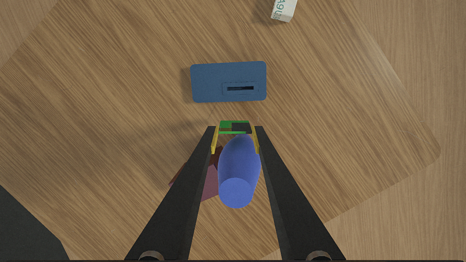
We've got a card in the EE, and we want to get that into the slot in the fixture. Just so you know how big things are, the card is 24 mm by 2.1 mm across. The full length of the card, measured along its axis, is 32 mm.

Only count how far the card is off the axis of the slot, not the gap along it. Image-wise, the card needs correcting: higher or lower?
Higher

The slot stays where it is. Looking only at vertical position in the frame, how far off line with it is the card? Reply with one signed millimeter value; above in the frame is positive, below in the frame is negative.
-26.8 mm

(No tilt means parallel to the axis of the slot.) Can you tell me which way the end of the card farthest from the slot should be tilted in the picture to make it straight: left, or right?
Left

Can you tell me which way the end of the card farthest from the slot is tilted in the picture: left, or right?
Right

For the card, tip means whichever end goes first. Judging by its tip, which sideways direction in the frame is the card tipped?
Left

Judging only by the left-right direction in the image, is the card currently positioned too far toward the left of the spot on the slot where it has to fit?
Yes

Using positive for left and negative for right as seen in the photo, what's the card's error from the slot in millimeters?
+3.4 mm
